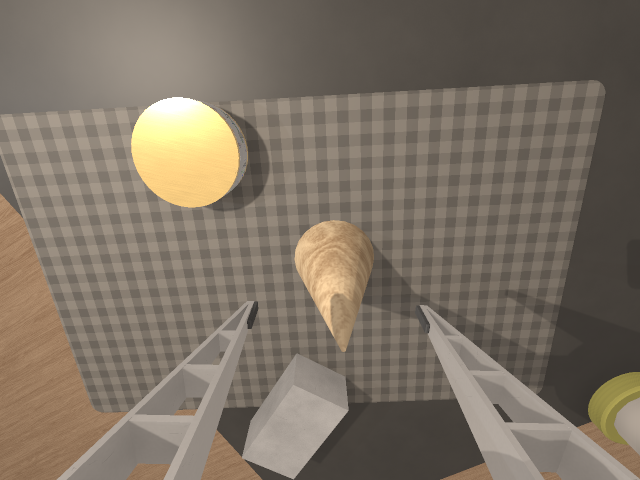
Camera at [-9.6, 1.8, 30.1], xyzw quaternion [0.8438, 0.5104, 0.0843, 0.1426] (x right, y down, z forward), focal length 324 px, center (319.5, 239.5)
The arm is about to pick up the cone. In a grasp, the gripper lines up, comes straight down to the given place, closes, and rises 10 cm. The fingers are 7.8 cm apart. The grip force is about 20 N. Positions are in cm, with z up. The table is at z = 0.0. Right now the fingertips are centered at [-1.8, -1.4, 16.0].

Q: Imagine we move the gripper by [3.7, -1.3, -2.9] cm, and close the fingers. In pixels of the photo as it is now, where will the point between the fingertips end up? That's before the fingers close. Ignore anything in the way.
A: [342, 338]

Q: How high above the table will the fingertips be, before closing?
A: 13.1 cm

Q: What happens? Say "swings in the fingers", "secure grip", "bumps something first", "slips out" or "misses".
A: secure grip
